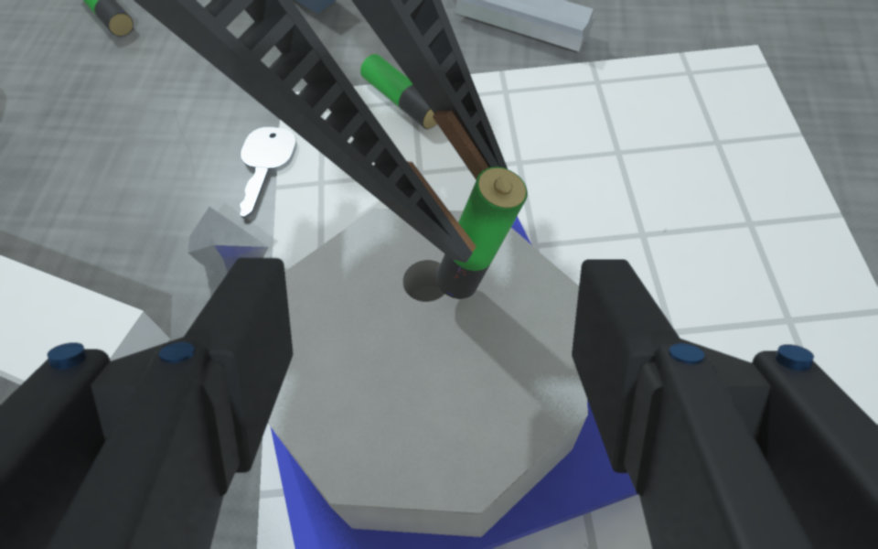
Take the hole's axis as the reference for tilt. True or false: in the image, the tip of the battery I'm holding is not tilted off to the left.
False
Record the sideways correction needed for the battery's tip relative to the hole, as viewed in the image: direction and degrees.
Right, 16°
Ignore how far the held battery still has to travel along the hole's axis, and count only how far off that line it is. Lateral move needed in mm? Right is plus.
-10.0 mm
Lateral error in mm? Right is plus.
10.0 mm
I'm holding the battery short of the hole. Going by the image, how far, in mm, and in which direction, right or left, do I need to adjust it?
10.0 mm, left
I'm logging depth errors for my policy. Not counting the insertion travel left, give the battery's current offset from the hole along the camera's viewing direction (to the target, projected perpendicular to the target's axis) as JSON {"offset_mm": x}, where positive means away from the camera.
{"offset_mm": -5.4}
